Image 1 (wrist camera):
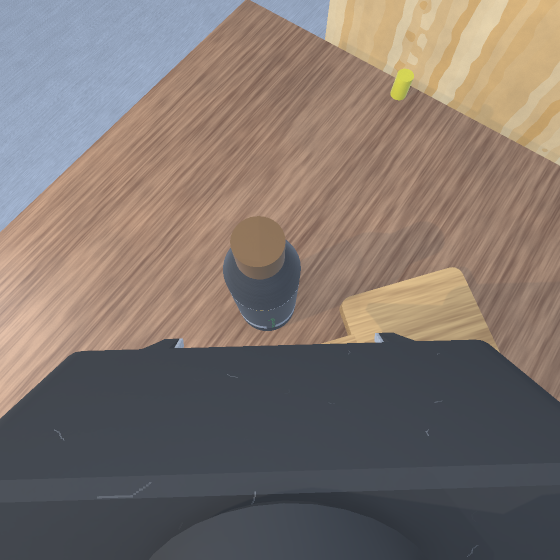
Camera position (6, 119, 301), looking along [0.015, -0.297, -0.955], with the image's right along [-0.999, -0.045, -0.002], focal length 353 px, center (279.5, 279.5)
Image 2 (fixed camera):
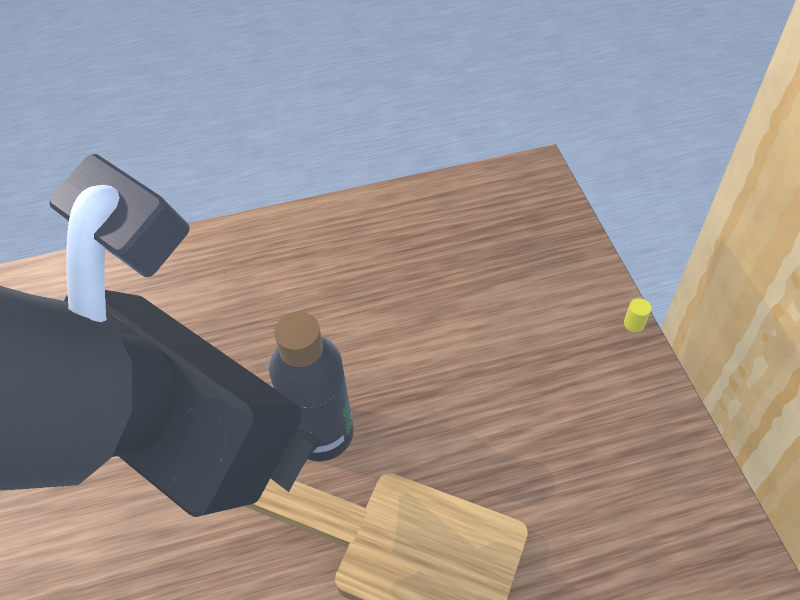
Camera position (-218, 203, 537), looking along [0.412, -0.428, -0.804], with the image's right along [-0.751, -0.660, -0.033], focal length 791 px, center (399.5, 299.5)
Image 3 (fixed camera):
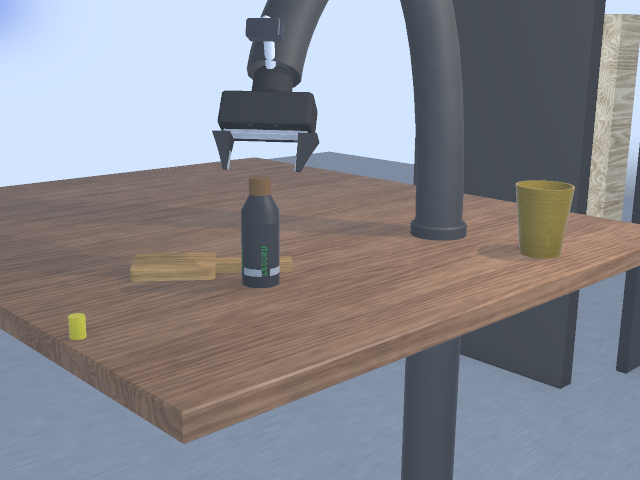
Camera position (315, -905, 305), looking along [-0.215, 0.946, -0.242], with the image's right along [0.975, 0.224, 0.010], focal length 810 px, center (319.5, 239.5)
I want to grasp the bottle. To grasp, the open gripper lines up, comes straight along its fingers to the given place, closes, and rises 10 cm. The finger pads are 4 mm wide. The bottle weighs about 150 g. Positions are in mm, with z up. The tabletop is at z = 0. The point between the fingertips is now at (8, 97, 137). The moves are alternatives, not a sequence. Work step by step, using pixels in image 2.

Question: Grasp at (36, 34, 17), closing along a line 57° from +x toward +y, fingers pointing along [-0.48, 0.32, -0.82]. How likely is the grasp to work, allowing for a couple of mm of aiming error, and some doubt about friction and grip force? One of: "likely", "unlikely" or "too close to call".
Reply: Open fingertips: (260, 411) and (375, 382)
Their height above the table: 17 mm
Way in: clear.
The fingers overlap it by 9 mm from their tips.
They only catch its edge, so the first finger pushes it aside.
Answer: unlikely

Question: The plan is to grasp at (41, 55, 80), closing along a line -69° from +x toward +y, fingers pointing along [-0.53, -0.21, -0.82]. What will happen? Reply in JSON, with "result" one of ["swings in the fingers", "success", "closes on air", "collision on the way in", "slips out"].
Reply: Open fingertips: (252, 422) and (306, 317)
Their height above the table: 80 mm
Way in: clear.
The fingers overlap it by 8 mm from their tips.
They meet a corner or a slope.
That's too steep for friction to hold.
Answer: {"result": "slips out"}

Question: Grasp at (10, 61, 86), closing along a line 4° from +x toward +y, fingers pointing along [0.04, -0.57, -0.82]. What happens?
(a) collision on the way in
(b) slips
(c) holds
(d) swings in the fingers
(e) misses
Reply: Open fingertips: (255, 361) and (356, 430)
Their height above the table: 86 mm
Way in: clear.
The fingers overlap it by 16 mm from their tips.
They meet a corner or a slope.
That's too steep for friction to hold.
Answer: b

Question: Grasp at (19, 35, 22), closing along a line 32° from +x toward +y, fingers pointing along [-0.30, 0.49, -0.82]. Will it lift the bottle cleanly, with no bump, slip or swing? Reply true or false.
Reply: Open fingertips: (274, 399) and (391, 415)
Their height above the table: 22 mm
Way in: the body of the gripper hits the bottle at (315, 339).
Answer: false
